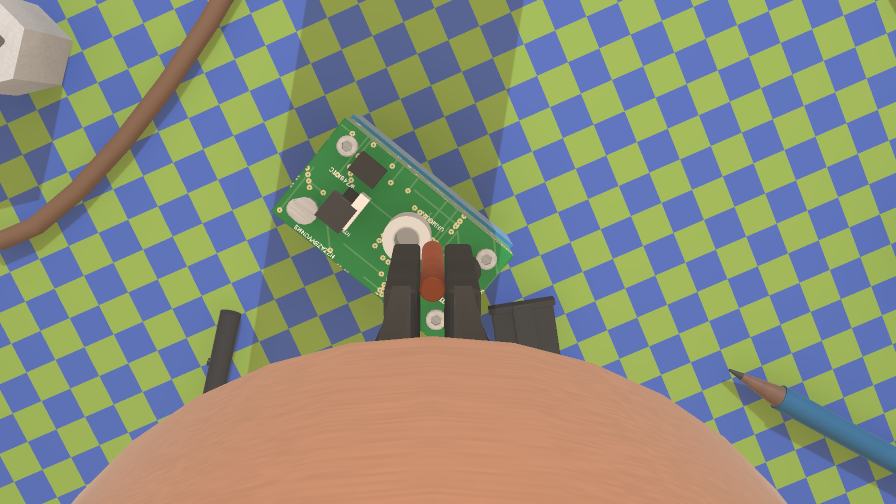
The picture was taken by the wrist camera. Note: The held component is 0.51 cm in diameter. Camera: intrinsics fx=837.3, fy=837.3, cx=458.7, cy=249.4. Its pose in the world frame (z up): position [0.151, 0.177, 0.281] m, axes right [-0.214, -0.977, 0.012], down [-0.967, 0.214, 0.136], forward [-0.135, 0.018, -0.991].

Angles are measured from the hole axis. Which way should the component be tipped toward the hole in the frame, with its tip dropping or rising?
dropping

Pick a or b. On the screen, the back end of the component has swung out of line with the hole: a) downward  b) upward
a

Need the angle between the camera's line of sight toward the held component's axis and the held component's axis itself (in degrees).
12°

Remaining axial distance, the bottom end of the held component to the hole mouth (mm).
Hard to tell from nearly end-on: probably 11 to 34 mm. A side view would help.

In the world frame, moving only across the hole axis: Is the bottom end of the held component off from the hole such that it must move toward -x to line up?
no

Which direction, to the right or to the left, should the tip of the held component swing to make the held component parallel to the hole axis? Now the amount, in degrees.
right, 1°

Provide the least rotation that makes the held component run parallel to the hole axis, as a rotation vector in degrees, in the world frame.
[0, 5, 0]

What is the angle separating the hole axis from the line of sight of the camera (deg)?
8°

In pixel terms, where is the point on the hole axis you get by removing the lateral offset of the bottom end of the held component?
(402, 248)

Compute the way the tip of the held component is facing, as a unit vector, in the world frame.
[0.08, 0.00, -1.00]

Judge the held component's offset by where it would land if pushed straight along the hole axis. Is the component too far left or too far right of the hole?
right

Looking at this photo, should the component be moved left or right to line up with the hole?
It should be moved left.

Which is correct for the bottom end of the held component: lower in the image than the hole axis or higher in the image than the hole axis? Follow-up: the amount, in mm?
lower, 1 mm

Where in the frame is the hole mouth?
(406, 240)

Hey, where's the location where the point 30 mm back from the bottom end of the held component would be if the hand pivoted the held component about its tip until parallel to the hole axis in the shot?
(429, 270)

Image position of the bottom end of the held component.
(432, 250)

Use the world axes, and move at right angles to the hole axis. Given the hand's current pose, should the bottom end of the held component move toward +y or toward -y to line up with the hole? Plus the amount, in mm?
+y, 7 mm
